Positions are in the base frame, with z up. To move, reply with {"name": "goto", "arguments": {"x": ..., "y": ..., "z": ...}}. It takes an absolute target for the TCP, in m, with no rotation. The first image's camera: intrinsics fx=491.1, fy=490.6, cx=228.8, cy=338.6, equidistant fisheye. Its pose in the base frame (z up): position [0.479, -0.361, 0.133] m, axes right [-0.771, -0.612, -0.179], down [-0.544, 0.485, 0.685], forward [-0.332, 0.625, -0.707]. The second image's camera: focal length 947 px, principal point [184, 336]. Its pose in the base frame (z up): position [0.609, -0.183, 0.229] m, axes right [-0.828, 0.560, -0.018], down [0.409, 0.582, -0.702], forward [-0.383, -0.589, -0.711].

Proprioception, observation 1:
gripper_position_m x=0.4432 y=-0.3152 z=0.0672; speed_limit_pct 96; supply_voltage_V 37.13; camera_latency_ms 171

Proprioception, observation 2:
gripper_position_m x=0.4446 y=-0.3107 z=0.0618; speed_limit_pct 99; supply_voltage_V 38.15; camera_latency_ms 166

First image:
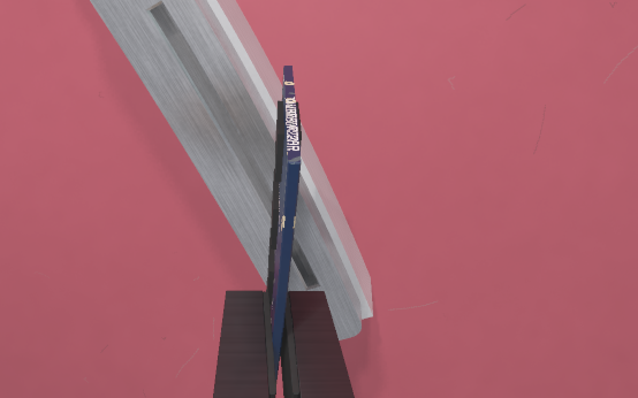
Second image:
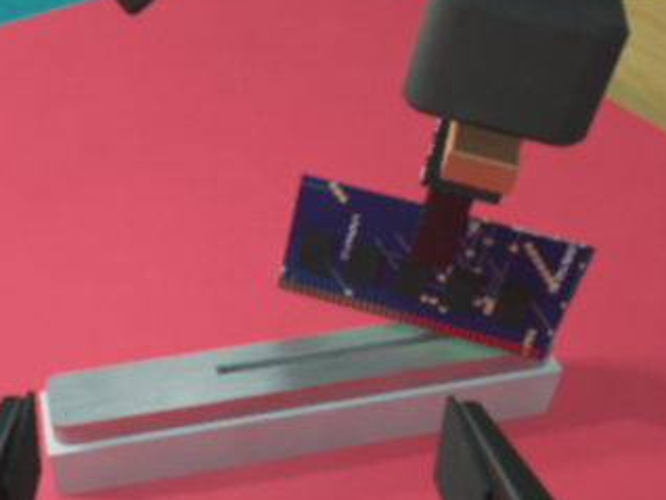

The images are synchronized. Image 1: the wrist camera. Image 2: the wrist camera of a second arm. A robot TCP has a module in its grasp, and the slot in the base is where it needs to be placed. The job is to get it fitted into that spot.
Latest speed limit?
99%
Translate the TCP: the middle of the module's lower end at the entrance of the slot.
{"name": "goto", "arguments": {"x": 0.4605, "y": -0.3162, "z": 0.0555}}
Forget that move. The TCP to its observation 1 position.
{"name": "goto", "arguments": {"x": 0.4432, "y": -0.3152, "z": 0.0672}}
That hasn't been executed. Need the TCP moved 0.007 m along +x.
{"name": "goto", "arguments": {"x": 0.4516, "y": -0.3107, "z": 0.0618}}
